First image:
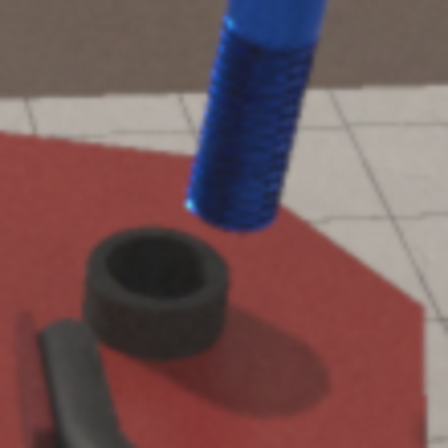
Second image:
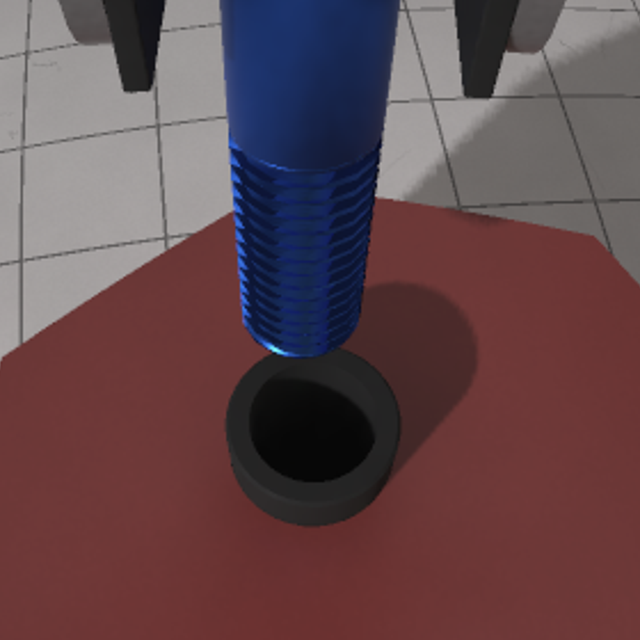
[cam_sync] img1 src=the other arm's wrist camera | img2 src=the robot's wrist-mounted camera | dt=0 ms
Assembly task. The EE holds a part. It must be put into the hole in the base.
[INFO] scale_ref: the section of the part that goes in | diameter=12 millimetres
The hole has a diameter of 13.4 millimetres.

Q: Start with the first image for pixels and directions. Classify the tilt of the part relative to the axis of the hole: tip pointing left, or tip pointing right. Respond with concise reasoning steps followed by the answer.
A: Tip at (231, 207)
20 mm back along its center line: (261, 73)
If it were straight, that would be at (249, 71)
The difference has a component of 12.2 px right
At about 8.3 px/mm, that's 12.2 / 8.3 = 1.5 mm
Its upper end leans asin(1.5 / 20) = 4° that way, so its tip points left
So: Left

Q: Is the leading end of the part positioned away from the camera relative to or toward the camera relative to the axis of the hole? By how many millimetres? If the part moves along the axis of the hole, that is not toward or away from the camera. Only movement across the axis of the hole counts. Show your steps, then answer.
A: The first image: tip at (231, 207), hole at (158, 266)
The second image: tip at (301, 309), hole at (313, 421)
Let g be the gap along the axis, d the offset away from the first image's camera, and s the offset to the right in the first image
s ≈ 8.2 mm
In the first image it looks 8.4 mm out along the axis: 0.81 g + 0.59 d - 0.01 s = 8.4
In the second image it looks -1.7 mm across the axis (right is positive): -0.99 d + 0.1 s = -1.7
Solving: g = 8.6 mm, d = 2.5 mm
So: 2.5 mm away
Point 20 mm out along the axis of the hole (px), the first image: (173, 134)
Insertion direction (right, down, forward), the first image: [-0.07, 0.86, 0.51]
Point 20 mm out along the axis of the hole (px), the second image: (317, 333)
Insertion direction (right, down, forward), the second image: [-0.05, 0.24, 0.97]
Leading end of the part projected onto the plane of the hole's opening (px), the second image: (300, 348)
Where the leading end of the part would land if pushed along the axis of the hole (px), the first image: (224, 263)

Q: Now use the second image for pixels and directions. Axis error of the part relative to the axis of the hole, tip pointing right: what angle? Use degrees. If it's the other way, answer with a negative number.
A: 0
